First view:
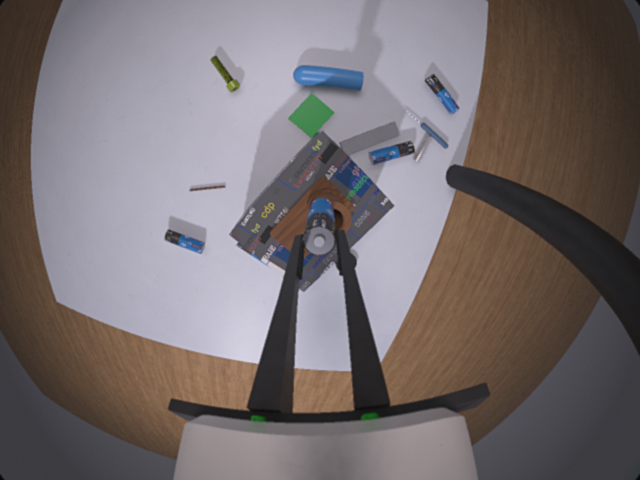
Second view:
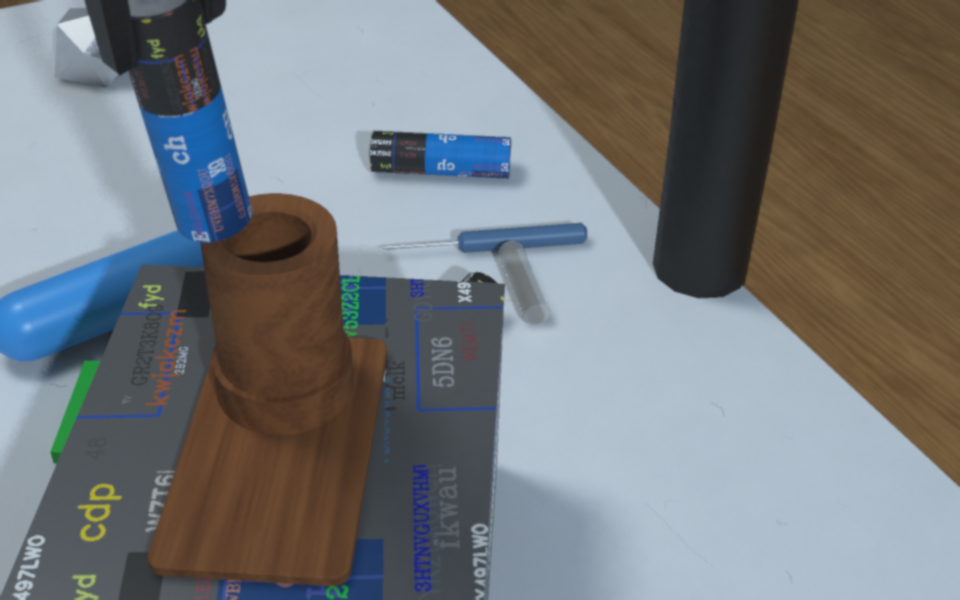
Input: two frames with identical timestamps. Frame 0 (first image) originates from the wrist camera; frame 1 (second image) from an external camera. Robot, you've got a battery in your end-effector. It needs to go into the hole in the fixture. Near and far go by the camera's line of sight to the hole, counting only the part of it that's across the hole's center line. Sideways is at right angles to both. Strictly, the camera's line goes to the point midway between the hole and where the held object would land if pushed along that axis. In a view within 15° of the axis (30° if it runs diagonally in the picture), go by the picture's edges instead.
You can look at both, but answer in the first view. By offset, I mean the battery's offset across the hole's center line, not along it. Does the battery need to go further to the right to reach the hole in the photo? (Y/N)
Y
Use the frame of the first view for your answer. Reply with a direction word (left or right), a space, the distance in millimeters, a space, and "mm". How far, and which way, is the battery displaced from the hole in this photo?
left 4.4 mm
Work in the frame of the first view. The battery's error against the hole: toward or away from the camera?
Toward
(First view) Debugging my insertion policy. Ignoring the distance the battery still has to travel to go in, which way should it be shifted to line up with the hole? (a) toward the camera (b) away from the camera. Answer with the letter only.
b
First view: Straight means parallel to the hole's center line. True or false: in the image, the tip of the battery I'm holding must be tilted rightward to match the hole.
False
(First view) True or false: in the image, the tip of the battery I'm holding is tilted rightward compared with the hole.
True
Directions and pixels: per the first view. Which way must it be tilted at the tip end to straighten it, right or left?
left
